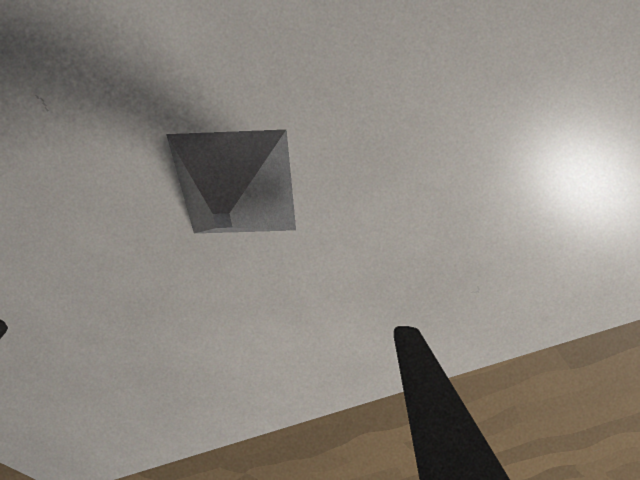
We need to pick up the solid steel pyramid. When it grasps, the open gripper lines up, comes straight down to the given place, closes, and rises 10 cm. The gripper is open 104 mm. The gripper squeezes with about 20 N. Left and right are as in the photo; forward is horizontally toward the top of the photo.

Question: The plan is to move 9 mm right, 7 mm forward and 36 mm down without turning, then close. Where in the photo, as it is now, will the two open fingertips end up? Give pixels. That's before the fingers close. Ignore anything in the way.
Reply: (96, 228) and (408, 233)

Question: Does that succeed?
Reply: No.

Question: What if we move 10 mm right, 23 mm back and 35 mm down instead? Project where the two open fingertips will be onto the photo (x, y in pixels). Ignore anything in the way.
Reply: (122, 297) and (400, 302)

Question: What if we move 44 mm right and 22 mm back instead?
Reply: (184, 375) and (530, 382)

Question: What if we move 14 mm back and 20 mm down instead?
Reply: (65, 307) and (380, 312)

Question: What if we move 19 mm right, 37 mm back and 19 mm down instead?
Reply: (140, 355) and (427, 360)

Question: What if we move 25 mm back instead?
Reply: (44, 380) and (384, 386)
